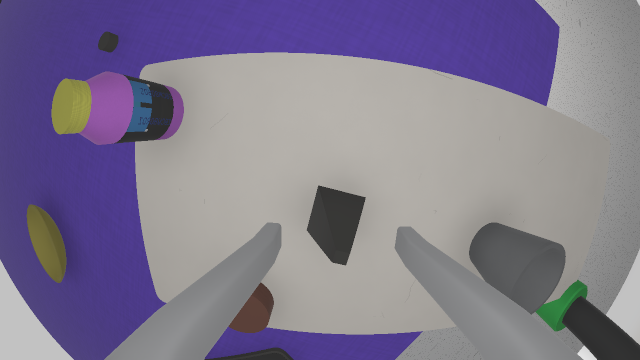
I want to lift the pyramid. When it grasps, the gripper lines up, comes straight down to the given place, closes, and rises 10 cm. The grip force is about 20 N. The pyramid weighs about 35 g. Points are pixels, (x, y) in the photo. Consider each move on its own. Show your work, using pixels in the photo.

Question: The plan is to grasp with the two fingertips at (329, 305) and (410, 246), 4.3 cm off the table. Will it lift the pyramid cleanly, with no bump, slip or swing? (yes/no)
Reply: Way in: clear.
Between the pads: nothing. They close 1.6 cm to the side of it.
Answer: no

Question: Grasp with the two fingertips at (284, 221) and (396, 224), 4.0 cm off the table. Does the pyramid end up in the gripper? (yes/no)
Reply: Way in: clear.
The fingers overlap it by 2.8 cm from their tips.
Width at the pads: 2.0 cm
Once gripped, the pads press on it about 15° from head-on.
Weight: about 35 g
Center of mass: (337, 224), 0.5 cm horizontally from the middle of where it's gripped
The pads can hold that.
Answer: yes

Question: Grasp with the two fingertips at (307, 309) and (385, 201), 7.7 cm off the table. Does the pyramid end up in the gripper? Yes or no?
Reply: Way in: clear.
Between the pads: nothing. They close 0.8 cm short of it.
Answer: No

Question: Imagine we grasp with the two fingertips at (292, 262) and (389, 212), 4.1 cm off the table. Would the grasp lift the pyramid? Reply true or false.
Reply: Way in: clear.
The fingers overlap it by 2.8 cm from their tips.
Width at the pads: 2.6 cm
Once gripped, the pads press on it about 15° from head-on.
Weight: about 35 g
Center of mass: (337, 224), 0.1 cm horizontally from the middle of where it's gripped
The pads can hold that.
Answer: true

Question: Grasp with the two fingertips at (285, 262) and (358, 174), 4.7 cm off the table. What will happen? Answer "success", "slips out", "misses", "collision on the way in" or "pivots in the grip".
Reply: Way in: clear.
The fingers overlap it by 1.0 cm from their tips.
They meet a corner or a slope.
That's too steep for friction to hold.
Answer: slips out
